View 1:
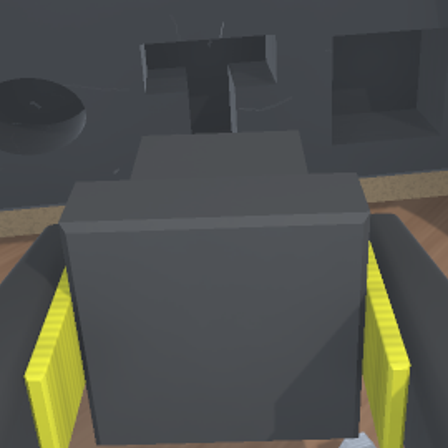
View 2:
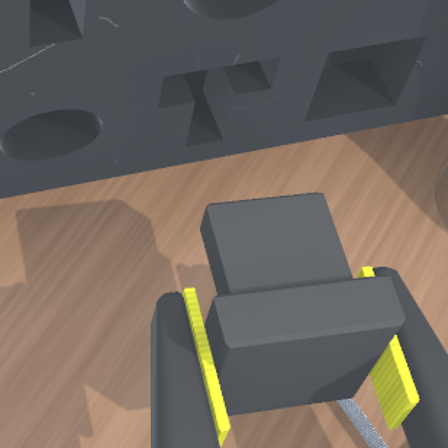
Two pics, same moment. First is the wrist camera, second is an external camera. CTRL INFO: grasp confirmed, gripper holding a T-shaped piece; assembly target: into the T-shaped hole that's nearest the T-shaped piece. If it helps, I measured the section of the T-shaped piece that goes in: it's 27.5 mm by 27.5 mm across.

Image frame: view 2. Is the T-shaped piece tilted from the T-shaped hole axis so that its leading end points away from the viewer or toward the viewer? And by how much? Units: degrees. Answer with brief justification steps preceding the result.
If it were straight, the T-shaped piece would be seen about 62° from end-on
It's seen about 61° from end-on
Its rear end leans 62 - 61 = 1° toward the viewer, so its leading end points away from the viewer
Answer: 1° away
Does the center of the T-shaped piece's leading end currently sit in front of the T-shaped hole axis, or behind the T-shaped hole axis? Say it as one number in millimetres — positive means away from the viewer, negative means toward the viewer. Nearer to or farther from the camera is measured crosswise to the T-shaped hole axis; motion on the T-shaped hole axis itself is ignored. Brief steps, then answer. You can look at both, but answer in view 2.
View 2: leading end at (252, 227), T-shaped hole at (213, 106)
View 1: leading end at (223, 197), T-shaped hole at (212, 102)
Let g be the gap along the axis, d the offset away from view 2's camera, and s the offset to the right in view 2
s ≈ -2.8 mm
In view 2 it looks 29.7 mm out along the axis: 0.82 g + 0.57 d = 29.7
In view 1 it looks 17.7 mm out along the axis: 0.38 g + 0.89 d - 0.26 s = 17.7
Solving: g = 32.7 mm, d = 5.1 mm
Answer: 5.1
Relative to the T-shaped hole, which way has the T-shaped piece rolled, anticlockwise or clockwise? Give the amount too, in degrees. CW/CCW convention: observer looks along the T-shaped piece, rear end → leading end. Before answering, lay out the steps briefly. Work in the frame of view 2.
Across its leading end, its midline runs from (200, 233) to (302, 222)
Matched to the T-shaped hole, that would run from (200, 233) to (303, 221)
So it's rolled about 0°
Answer: 0°
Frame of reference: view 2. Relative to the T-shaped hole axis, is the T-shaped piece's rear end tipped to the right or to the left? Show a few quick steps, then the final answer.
Leading end at (252, 227)
30 mm back along its center line: (286, 341)
If it were straight, that would be at (299, 339)
The difference has a component of 12.7 px to the left
At about 4.56 px/mm, that's 12.7 / 4.56 = 2.8 mm
Its rear end leans asin(2.8 / 30) = 5° that way, so its leading end points to the right
Answer: Left
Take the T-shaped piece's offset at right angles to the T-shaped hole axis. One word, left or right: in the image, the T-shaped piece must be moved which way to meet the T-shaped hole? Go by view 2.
right
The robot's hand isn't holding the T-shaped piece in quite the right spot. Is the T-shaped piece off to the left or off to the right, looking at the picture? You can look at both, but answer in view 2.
It's off to the left.
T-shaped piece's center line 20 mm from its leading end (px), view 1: (222, 262)
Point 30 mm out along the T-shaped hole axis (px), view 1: (223, 162)
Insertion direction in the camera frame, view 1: [-0.10, -0.39, 0.92]
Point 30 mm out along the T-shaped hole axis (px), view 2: (255, 204)
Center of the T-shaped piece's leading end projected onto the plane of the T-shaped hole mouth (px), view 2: (207, 122)
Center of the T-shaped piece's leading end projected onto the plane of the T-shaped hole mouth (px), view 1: (211, 126)
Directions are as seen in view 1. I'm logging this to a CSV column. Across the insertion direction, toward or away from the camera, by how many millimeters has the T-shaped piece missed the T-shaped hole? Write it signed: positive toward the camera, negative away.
-5.9
